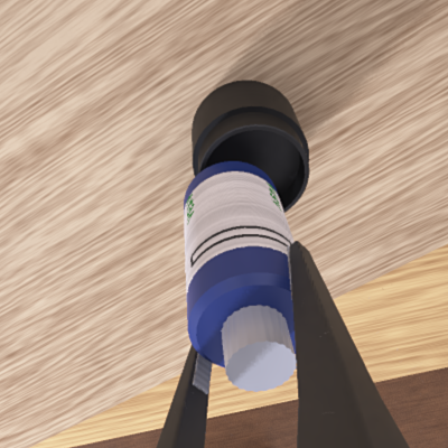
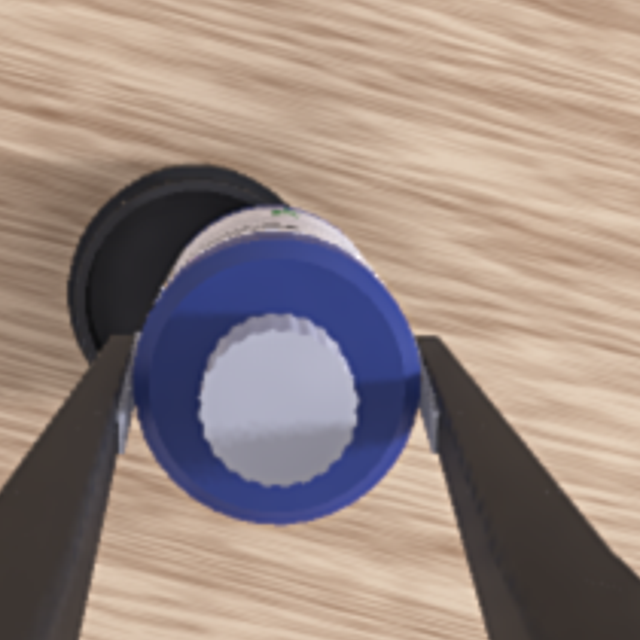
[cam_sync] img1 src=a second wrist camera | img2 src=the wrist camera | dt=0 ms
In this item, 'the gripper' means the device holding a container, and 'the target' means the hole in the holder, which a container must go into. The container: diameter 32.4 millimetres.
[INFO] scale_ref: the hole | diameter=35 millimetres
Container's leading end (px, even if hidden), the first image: [230, 201]
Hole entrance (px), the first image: [254, 177]
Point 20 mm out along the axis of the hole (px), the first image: [261, 208]
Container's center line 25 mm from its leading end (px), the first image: [237, 241]
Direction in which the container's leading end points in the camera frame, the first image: [-0.12, -0.54, 0.83]
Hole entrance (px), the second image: [196, 301]
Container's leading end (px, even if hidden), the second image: [270, 307]
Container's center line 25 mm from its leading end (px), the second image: [272, 332]
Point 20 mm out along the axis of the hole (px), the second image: [197, 317]
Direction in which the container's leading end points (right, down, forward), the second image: [0.00, -0.05, 1.00]
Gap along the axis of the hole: 2 mm
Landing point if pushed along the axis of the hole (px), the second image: [269, 306]
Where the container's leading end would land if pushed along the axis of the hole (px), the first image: [230, 197]
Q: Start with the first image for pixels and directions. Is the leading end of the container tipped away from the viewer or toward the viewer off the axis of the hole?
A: Away
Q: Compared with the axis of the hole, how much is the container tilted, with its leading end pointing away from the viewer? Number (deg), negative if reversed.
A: 2
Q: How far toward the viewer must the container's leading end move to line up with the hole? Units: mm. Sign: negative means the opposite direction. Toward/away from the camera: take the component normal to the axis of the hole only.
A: 6
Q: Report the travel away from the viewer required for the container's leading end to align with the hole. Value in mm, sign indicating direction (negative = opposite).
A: -6
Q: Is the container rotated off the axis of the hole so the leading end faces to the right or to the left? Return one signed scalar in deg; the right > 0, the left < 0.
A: -2
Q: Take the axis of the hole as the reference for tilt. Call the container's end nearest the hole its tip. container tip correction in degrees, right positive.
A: 2
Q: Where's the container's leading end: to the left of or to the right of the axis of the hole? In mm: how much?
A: 10 mm left
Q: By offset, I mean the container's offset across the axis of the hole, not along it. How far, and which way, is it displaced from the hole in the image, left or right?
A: 10 mm left
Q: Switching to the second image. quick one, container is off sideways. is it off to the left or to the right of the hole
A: to the right
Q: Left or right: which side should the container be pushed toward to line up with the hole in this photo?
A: left
